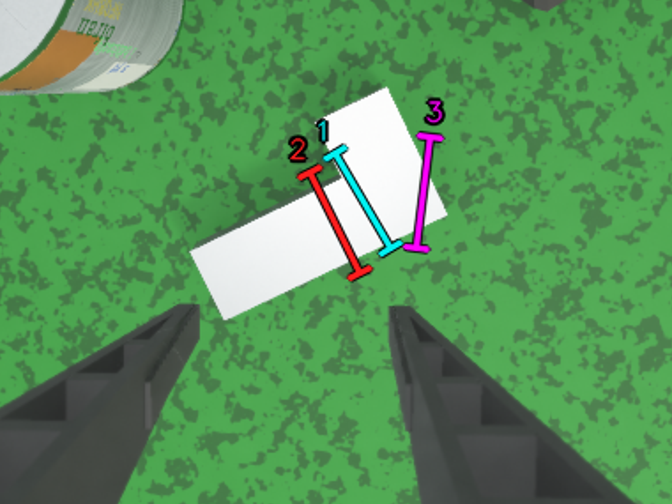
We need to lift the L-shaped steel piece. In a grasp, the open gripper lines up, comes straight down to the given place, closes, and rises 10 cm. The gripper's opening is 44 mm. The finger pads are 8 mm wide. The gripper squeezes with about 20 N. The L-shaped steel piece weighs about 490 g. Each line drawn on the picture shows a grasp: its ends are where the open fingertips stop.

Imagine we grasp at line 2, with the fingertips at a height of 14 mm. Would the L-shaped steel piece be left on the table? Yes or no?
No
